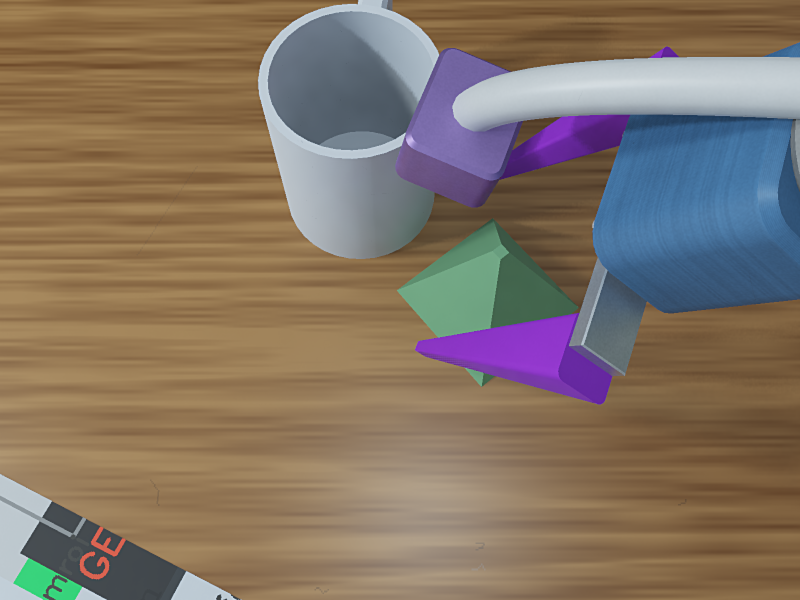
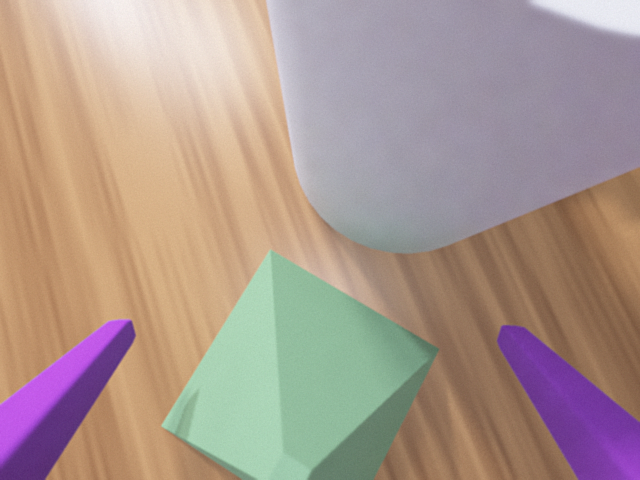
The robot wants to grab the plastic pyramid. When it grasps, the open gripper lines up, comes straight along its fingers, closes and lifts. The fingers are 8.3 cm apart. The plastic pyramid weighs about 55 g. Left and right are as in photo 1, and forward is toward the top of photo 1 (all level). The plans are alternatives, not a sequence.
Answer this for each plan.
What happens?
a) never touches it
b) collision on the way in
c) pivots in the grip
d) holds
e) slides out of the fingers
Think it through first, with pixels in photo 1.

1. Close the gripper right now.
Open fingertips: (422, 344) and (488, 178)
Their height above the table: 2.3 cm
Way in: clear.
The fingers overlap it by 3.4 cm from their tips.
They meet a corner or a slope.
That's too steep for friction to hold.
Answer: e

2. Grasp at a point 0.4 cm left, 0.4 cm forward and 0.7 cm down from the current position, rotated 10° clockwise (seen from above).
Open fingertips: (396, 333) and (490, 185)
Their height above the table: 1.6 cm
Way in: clear.
The fingers overlap it by 4.3 cm from their tips.
They meet a corner or a slope.
That's too steep for friction to hold.
Answer: e
